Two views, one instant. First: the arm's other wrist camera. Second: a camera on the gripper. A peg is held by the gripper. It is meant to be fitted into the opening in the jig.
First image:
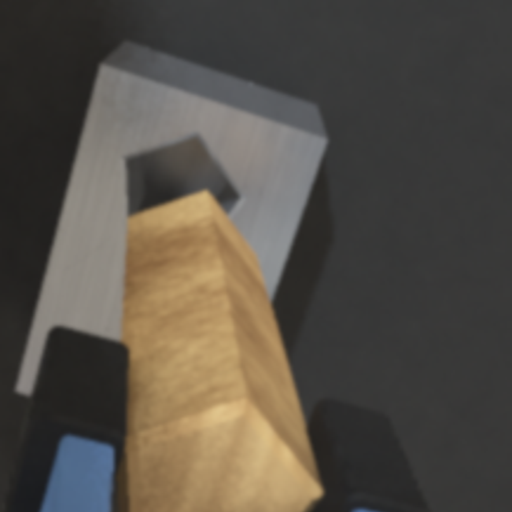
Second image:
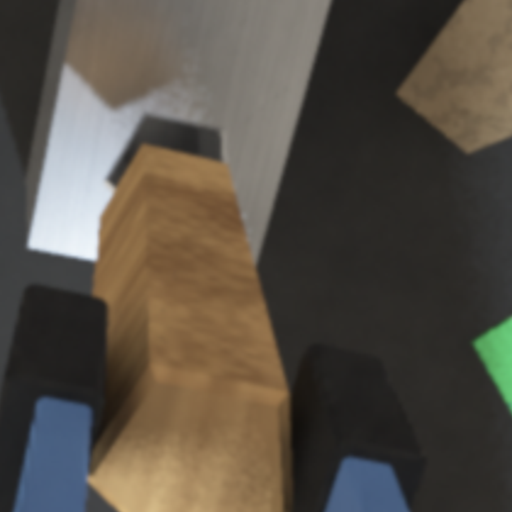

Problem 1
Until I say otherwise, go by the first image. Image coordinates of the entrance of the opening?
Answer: (177, 198)

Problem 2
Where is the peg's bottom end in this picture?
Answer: (186, 254)

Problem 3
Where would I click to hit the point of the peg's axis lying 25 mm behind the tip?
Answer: (191, 304)

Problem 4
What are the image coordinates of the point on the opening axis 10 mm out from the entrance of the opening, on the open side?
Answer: (174, 210)

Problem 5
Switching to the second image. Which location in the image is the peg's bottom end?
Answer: (171, 208)

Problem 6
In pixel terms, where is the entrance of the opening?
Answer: (172, 175)

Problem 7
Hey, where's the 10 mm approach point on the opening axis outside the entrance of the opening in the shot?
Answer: (178, 192)

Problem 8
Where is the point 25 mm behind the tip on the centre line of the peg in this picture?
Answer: (176, 260)

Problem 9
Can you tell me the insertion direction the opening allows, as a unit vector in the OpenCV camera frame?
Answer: [-0.15, -0.46, 0.87]

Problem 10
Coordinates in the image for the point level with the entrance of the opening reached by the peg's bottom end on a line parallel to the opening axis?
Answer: (153, 159)

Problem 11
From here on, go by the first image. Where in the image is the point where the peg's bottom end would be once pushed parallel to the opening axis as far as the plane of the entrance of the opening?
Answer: (194, 215)

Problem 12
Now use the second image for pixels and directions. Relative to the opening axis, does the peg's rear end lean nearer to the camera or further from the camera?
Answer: Nearer

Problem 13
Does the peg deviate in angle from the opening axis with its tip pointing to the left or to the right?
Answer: Right

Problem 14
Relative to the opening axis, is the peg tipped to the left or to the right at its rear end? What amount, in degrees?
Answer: Left, 4°

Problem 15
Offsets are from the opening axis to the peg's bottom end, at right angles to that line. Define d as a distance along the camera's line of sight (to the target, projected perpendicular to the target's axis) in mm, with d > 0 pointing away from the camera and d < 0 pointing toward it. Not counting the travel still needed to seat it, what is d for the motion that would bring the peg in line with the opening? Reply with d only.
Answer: 4

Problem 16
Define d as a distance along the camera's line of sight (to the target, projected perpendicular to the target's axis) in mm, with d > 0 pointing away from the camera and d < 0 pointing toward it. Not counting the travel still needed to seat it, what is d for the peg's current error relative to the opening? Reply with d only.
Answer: -4

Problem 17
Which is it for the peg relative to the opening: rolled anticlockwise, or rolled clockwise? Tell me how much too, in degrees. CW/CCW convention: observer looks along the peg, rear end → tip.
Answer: 0°

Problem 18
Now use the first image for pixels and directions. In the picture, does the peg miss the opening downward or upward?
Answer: It misses downward in the picture.

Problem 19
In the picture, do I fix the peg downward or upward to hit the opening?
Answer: Fix it upward in the picture.

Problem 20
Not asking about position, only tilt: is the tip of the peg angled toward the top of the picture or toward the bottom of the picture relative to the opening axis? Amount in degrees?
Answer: Up, 2°

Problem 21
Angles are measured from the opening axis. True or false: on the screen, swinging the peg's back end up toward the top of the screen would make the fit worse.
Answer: False
